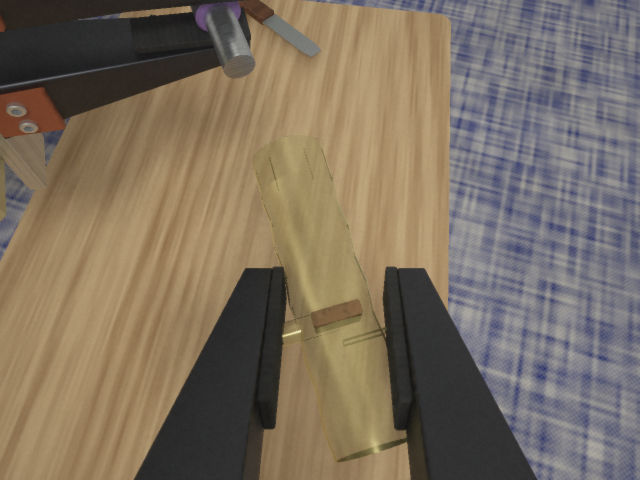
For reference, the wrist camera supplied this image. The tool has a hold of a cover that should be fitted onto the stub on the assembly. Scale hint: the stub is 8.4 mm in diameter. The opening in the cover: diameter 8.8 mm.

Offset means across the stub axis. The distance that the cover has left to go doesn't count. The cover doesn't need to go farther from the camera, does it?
No, it doesn't.
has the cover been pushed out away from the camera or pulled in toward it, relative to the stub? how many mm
pushed out away from the camera, 2.3 mm
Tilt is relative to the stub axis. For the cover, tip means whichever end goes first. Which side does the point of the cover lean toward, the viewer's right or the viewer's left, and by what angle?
The viewer's right, 5.3°
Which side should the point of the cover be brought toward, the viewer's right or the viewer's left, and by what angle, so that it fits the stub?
The viewer's left, 5.3°
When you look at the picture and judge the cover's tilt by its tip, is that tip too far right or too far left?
The tip is too far right.
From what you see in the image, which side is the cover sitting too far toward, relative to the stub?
The right
